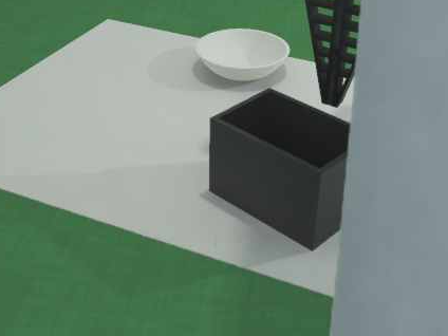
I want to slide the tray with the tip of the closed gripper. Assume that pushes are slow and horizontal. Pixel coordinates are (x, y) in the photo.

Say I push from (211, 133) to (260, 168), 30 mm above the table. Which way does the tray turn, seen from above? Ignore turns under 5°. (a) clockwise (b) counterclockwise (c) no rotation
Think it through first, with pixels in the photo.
In the photo, it goes mostly right.
The center of mass is at (289, 170). Projected to the push's height, it's at (289, 163).
The push's line passes below the center of mass.
Pushing right, below the center of mass, turns it counterclockwise.
Answer: b
